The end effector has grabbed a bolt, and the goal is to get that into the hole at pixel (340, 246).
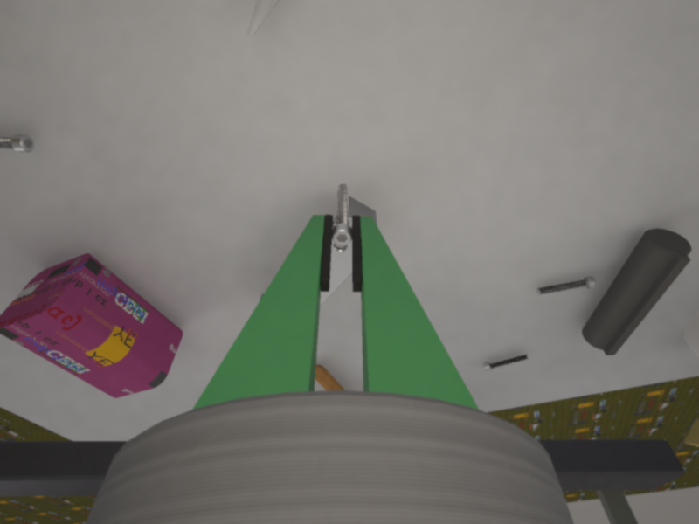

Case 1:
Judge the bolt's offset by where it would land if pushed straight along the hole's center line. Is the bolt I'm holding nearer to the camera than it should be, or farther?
It's nearer than it should be.
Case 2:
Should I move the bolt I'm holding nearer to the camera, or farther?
I should move it farther.
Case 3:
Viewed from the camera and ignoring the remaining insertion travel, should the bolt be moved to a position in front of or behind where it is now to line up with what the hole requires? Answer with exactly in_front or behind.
behind
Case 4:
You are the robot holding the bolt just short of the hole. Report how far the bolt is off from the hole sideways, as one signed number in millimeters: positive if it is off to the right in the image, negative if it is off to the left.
+0.8 mm
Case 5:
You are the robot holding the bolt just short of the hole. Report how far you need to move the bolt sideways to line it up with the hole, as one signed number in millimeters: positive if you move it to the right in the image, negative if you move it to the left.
-0.8 mm
